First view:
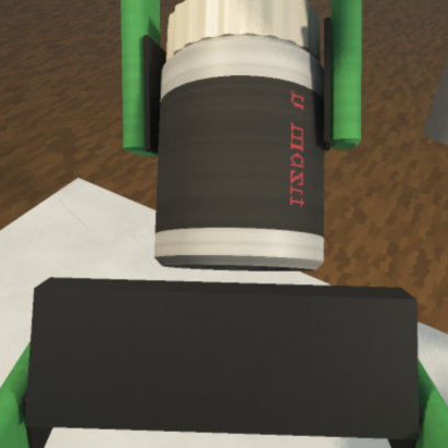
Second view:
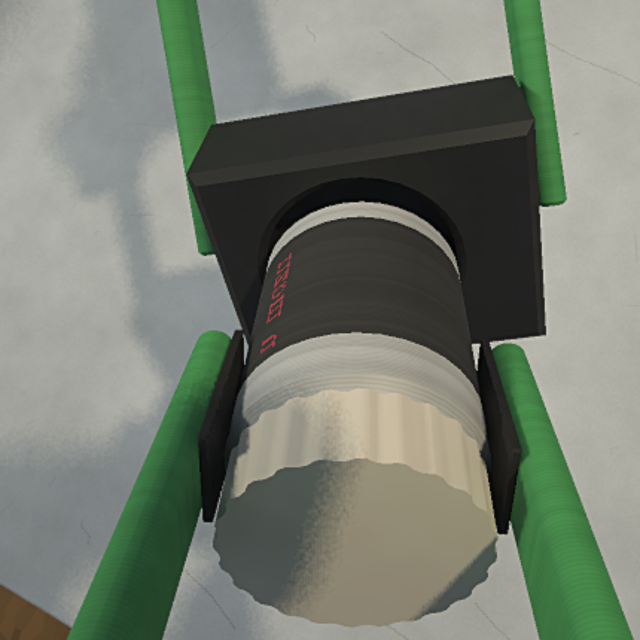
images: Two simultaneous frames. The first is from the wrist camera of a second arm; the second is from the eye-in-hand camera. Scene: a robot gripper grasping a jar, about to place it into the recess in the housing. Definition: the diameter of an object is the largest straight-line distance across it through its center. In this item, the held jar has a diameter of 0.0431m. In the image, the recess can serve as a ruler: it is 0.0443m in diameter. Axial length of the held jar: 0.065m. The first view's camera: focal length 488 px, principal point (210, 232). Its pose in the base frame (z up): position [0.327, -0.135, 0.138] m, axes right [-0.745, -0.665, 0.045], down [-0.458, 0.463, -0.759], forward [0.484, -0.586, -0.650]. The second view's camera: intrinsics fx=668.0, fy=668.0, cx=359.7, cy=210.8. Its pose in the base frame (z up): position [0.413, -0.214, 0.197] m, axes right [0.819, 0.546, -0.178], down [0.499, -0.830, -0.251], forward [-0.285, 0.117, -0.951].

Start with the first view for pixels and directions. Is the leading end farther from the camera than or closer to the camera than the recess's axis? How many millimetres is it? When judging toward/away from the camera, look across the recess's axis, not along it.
0.0 mm
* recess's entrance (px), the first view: (238, 283)
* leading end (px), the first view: (237, 268)
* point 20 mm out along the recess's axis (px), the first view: (240, 206)
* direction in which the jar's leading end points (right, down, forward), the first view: [-0.03, 0.99, -0.11]
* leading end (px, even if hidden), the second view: (362, 279)
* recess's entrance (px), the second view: (361, 269)
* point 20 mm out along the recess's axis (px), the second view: (360, 327)
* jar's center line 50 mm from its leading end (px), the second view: (357, 466)
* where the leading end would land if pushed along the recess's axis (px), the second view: (362, 269)
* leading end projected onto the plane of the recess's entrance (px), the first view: (237, 283)

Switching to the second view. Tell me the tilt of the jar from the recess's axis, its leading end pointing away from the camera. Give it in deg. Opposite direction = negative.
0.0
